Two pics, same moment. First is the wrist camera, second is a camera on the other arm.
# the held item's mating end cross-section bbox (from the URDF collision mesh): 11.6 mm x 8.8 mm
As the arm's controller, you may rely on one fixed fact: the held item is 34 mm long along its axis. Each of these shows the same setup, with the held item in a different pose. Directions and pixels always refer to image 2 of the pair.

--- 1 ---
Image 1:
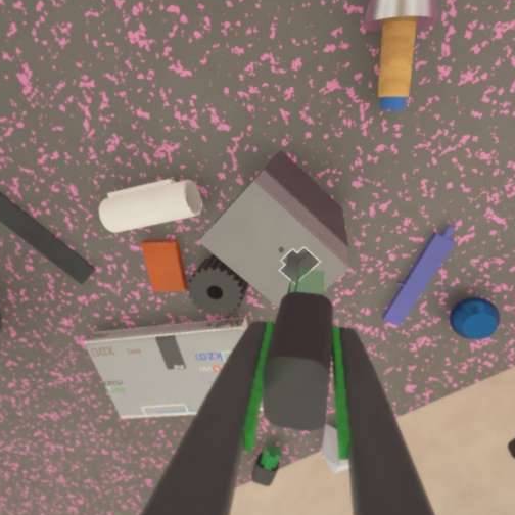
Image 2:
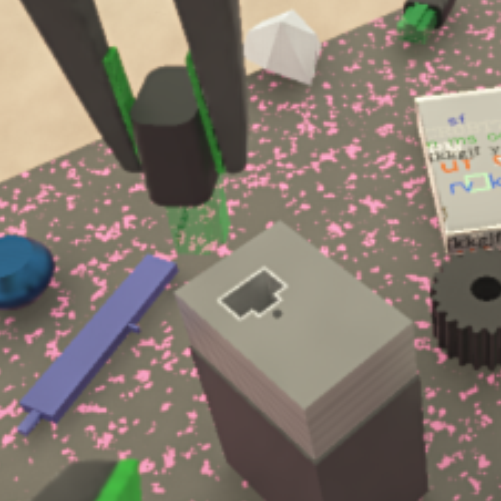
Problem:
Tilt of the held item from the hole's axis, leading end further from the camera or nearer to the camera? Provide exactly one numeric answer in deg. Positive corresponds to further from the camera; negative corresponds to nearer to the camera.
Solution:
0

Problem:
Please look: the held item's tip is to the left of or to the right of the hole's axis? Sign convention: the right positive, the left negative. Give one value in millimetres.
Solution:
-7.2

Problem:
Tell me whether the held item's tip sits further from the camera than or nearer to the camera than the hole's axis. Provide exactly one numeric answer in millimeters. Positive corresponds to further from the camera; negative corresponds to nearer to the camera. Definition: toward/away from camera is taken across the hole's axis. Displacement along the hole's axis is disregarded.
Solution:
-4.9

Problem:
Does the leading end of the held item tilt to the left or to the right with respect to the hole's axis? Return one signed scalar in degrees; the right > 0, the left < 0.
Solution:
-2

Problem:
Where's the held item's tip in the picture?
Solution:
(200, 233)

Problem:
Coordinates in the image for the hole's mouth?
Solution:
(252, 293)

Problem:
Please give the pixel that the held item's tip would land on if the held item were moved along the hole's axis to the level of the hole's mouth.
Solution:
(224, 318)

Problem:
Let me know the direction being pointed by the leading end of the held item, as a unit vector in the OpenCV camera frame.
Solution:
[0.00, 0.73, 0.68]

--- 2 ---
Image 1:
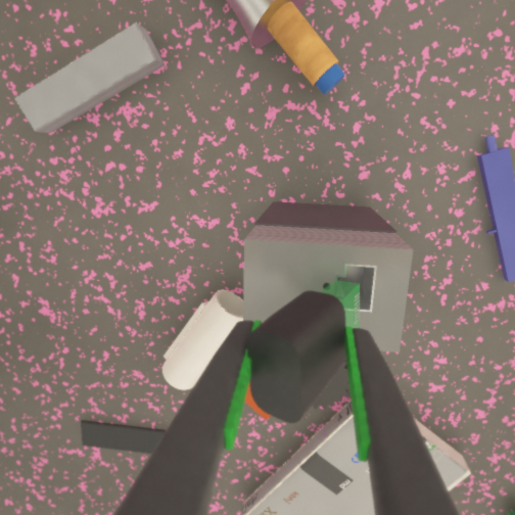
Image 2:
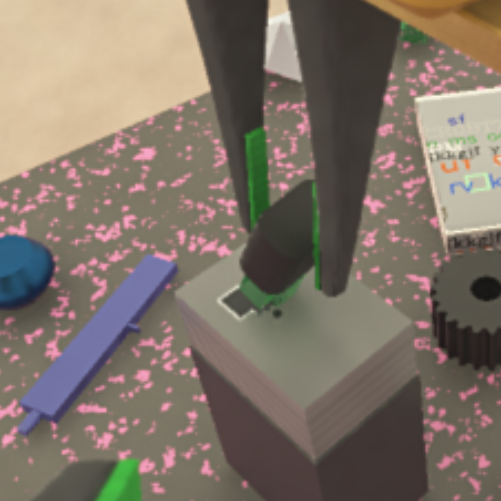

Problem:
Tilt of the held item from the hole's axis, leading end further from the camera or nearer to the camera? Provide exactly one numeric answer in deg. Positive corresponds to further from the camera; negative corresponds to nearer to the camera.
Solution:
+24

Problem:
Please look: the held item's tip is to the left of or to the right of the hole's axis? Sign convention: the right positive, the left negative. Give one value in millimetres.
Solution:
+3.8

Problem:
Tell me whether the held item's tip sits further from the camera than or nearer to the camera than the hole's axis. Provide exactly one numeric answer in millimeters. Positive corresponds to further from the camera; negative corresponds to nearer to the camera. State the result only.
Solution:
-1.4

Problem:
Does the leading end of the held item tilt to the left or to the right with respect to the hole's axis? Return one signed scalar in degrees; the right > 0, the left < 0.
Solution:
-15

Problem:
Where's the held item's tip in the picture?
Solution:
(268, 282)

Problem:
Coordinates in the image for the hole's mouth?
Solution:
(252, 293)

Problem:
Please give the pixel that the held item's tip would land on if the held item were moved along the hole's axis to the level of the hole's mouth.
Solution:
(270, 293)

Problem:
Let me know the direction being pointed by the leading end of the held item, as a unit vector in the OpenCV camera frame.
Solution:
[-0.33, 0.43, 0.84]

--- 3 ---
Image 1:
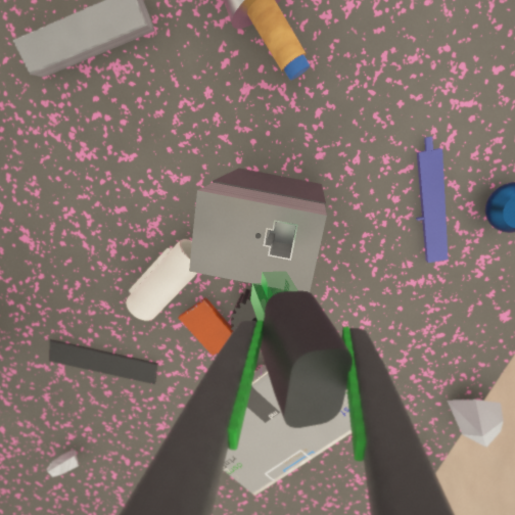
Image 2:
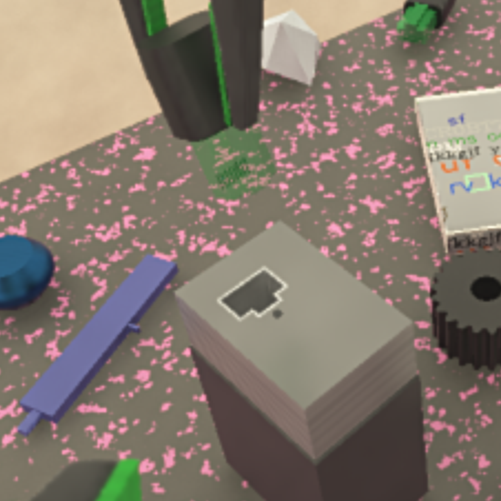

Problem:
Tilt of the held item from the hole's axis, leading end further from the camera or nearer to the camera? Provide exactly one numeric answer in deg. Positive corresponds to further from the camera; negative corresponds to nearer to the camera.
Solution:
-18

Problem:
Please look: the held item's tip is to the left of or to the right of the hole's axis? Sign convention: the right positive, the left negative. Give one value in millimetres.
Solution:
+3.9

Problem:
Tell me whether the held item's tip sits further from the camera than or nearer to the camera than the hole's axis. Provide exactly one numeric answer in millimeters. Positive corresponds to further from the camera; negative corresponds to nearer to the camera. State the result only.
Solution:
+2.4

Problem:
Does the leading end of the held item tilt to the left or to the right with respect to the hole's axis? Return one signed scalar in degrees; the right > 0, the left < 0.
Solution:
+9

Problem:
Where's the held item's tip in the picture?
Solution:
(246, 185)

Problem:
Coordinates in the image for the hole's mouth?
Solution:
(252, 293)

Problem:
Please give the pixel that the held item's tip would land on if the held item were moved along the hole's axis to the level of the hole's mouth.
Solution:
(268, 281)

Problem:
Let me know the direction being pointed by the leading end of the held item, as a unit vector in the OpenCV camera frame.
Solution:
[0.28, 0.84, 0.46]

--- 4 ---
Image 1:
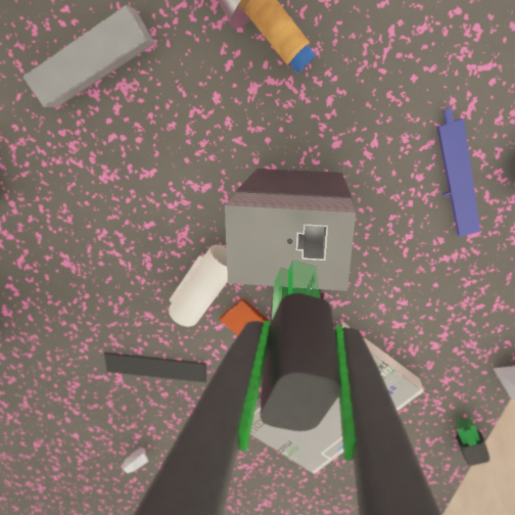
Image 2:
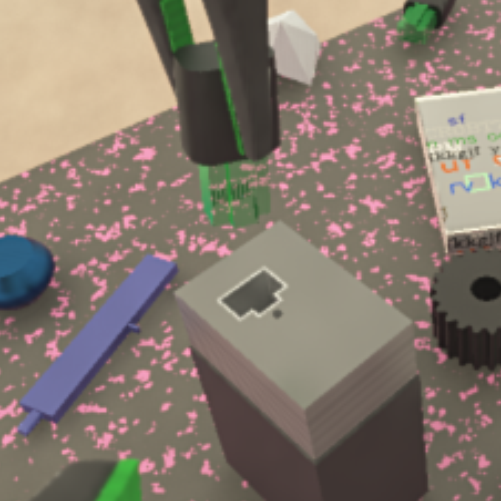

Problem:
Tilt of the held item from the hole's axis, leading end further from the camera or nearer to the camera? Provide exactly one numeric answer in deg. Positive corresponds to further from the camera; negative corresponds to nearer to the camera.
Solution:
-9

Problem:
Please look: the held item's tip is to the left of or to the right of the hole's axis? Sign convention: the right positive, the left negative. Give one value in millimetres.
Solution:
+0.8

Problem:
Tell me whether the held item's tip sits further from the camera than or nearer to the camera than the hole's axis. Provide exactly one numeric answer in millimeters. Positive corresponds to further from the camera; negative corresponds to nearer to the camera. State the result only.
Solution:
-4.8

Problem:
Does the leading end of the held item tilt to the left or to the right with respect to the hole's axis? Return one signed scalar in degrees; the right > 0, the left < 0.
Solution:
-7

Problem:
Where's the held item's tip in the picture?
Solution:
(237, 211)

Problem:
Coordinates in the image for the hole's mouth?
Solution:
(252, 293)

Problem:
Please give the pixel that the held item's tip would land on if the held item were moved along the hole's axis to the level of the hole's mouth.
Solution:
(260, 308)

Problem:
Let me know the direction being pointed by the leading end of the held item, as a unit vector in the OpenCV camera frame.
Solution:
[-0.04, 0.83, 0.56]
